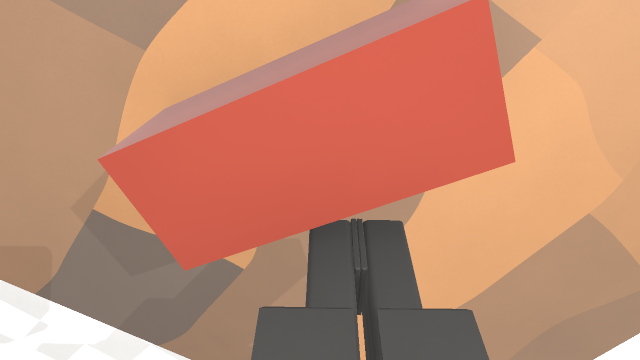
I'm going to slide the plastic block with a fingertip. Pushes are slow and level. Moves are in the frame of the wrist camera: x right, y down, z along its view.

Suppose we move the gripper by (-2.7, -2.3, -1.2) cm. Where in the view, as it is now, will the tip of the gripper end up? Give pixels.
(267, 172)

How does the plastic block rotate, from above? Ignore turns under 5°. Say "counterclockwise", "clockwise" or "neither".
clockwise

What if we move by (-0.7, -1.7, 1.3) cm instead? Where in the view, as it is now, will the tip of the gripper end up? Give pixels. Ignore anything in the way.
(332, 190)
